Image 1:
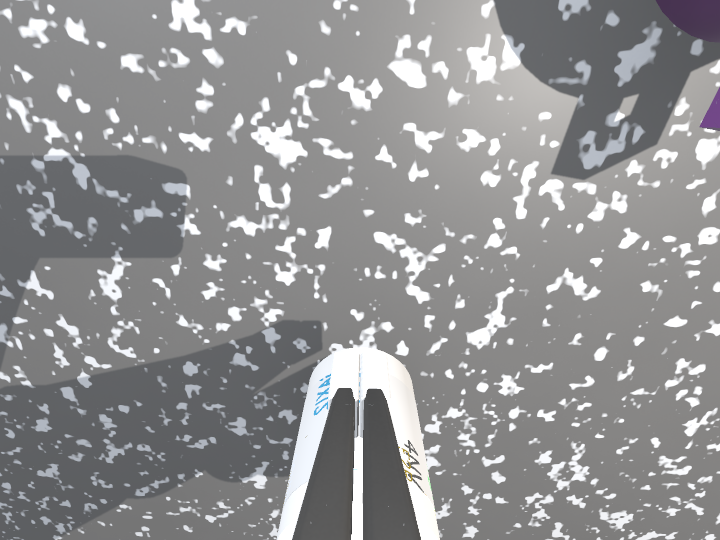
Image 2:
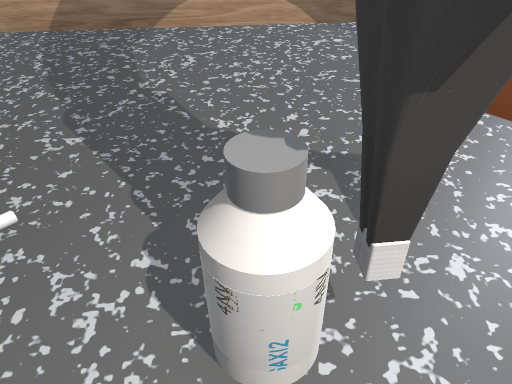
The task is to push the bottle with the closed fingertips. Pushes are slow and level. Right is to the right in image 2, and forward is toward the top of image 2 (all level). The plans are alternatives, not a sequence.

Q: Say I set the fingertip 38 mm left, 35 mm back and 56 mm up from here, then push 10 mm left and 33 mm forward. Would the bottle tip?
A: Yes.

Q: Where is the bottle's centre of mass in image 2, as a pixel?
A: [265, 274]

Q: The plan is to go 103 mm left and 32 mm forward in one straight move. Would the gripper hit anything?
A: Yes.
